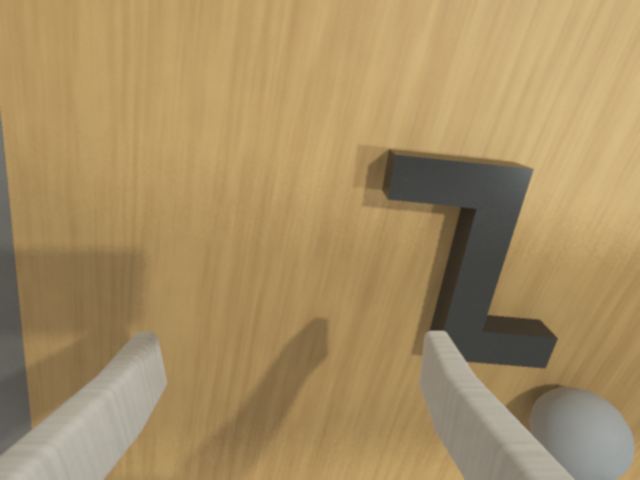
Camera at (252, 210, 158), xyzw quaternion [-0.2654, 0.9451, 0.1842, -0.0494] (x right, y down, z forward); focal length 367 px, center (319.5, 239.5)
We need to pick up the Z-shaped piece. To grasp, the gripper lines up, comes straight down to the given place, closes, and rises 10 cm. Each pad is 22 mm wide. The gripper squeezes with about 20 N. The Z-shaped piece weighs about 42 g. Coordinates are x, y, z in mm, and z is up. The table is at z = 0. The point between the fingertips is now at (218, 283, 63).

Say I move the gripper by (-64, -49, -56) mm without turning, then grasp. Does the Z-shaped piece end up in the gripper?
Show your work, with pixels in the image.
Open fingertips: (385, 262) and (570, 261)
Their height above the table: 7 mm
Way in: clear.
The fingers overlap it by 8 mm from their tips.
Width at the pads: 19 mm
Once gripped, the pads press on it head-on.
Weight: about 42 g
Center of mass: (472, 266), 2 mm horizontally from the middle of where it's gripped
The pads can hold that.
Answer: Yes

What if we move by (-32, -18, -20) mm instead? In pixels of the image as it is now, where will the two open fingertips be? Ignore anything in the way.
(280, 328) and (504, 327)

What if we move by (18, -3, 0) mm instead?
(110, 329) and (380, 328)

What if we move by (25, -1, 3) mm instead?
(83, 327) and (359, 327)
